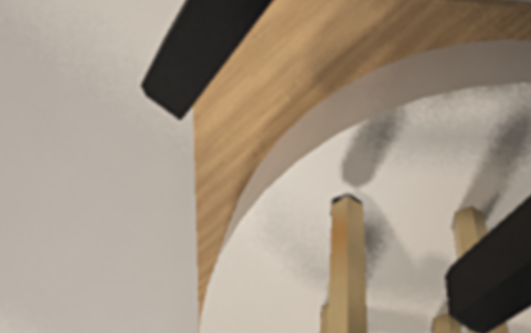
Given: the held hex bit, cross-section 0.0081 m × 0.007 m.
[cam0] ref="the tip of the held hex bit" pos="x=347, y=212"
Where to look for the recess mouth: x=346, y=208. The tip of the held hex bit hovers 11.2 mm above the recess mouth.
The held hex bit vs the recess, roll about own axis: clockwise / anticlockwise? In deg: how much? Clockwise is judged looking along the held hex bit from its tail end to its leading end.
anticlockwise, 6°

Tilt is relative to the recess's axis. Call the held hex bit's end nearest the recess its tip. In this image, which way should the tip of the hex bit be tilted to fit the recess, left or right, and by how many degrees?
Right, 2 degrees

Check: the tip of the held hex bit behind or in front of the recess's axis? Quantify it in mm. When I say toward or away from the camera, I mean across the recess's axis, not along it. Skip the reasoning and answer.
in front, 4.8 mm
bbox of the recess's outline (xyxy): [330, 193, 362, 223]
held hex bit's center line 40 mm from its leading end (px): x=347, y=311
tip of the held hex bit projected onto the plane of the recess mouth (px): x=349, y=190
